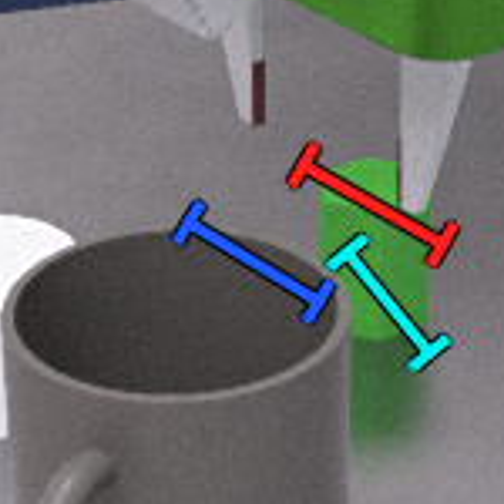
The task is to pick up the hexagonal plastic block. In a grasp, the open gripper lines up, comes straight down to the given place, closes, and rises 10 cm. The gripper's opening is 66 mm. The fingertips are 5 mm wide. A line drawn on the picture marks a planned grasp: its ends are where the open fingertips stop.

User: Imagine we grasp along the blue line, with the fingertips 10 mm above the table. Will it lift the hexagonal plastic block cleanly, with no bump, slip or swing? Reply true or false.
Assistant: false
